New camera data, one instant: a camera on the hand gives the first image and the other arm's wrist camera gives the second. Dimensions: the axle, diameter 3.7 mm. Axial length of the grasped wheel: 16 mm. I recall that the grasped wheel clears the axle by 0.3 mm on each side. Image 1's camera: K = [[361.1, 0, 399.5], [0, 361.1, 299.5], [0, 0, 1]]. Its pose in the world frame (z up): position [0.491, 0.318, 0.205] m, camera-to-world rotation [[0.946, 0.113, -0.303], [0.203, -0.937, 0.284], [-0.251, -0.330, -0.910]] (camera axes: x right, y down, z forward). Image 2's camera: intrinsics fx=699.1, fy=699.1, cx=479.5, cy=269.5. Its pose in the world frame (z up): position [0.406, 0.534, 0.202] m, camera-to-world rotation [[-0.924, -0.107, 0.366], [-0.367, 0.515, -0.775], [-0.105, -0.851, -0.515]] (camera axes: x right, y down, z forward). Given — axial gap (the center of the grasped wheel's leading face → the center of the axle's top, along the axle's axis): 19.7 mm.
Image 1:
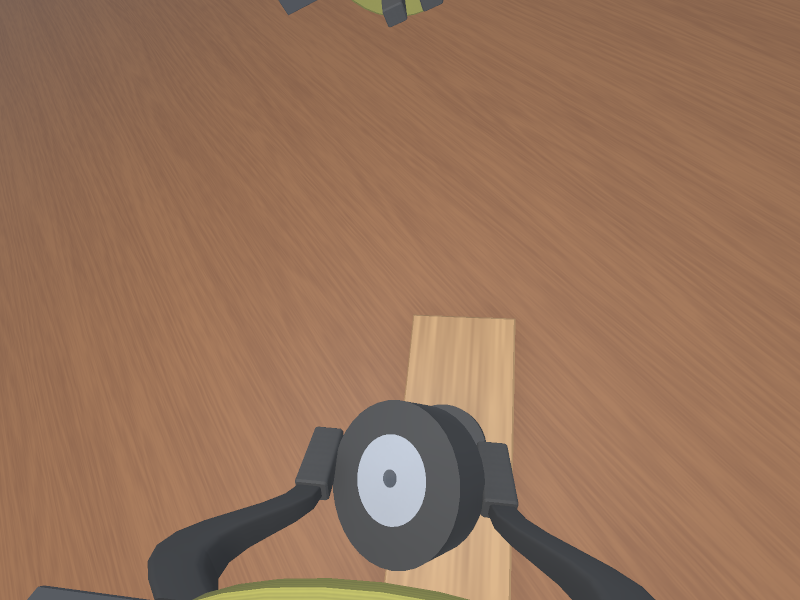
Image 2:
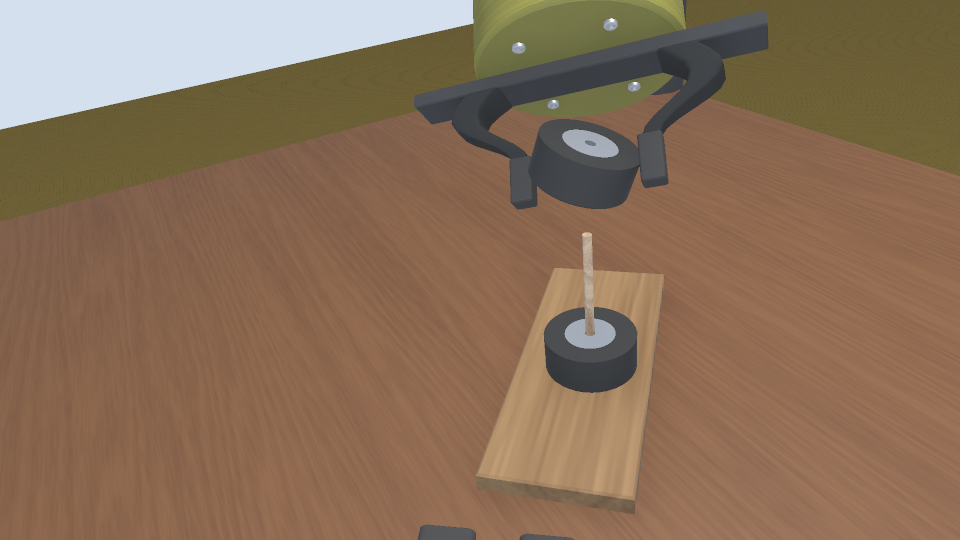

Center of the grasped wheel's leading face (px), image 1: (421, 474)
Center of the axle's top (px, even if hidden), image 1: (423, 452)
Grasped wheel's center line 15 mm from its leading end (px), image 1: (392, 478)
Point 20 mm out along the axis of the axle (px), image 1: (410, 456)
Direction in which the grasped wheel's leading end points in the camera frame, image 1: [0.54, 0.31, 0.78]
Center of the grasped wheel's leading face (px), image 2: (577, 182)
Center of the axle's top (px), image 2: (587, 234)
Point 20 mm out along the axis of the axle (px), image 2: (585, 186)
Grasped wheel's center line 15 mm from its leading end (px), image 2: (589, 146)
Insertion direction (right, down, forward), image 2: [0.11, 0.85, 0.52]
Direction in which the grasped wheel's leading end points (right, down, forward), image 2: [-0.21, 0.79, 0.57]
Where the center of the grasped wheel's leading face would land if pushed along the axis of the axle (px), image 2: (579, 228)
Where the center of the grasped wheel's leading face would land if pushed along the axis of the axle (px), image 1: (433, 467)

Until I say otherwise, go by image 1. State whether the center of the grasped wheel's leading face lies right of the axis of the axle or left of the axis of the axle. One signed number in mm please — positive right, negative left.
3.2

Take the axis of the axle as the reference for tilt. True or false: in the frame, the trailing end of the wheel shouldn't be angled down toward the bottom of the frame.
False

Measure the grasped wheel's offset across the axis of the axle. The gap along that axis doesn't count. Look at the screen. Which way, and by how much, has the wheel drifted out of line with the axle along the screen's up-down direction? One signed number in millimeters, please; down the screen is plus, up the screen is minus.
+4.6 mm

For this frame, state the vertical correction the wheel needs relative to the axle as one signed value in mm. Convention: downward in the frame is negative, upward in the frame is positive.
+4.6 mm
